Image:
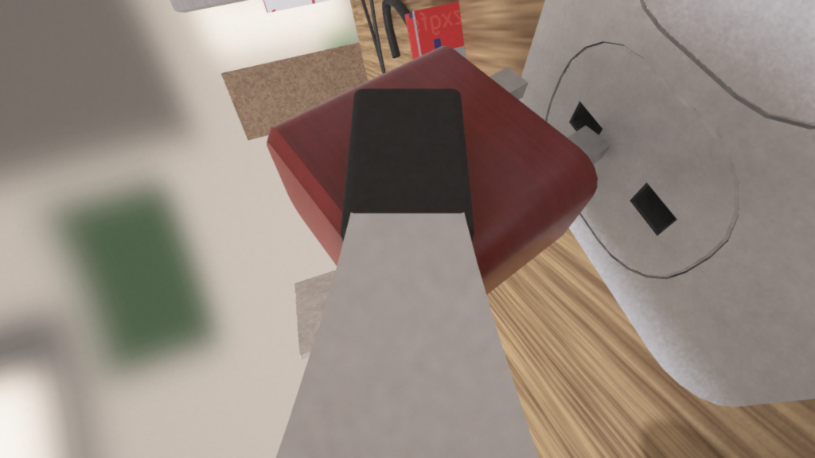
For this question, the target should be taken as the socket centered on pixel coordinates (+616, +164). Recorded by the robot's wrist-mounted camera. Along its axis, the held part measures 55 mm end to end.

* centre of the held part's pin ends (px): (554,109)
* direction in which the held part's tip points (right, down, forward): [0.80, -0.52, 0.32]
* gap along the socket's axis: 4 mm
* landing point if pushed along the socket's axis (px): (571,104)

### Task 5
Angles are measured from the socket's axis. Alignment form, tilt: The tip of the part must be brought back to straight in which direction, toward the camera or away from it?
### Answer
The tip must be brought back 11° toward the camera.

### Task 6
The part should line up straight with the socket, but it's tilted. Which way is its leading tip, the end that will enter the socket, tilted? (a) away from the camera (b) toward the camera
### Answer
a

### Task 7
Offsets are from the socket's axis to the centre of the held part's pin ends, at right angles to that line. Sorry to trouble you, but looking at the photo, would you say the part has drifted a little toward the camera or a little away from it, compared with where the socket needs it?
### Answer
away

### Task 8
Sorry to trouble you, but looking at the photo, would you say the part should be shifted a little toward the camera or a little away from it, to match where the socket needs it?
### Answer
toward

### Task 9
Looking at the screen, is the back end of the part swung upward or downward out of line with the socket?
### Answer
downward

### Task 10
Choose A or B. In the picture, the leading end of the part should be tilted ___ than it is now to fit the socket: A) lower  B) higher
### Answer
A

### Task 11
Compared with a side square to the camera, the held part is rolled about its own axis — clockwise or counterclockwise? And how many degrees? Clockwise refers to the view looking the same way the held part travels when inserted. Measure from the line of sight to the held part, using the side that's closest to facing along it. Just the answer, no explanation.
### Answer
28° counterclockwise
